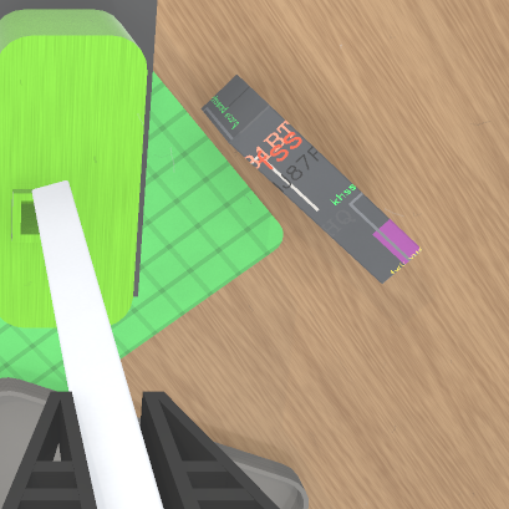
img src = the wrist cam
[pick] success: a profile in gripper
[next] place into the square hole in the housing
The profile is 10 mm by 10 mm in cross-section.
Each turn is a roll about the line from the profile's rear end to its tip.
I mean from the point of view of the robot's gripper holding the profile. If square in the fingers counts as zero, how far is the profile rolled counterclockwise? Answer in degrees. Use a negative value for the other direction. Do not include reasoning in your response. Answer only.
16.8
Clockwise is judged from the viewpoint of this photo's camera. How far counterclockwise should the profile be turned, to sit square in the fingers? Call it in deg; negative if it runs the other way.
-16.8
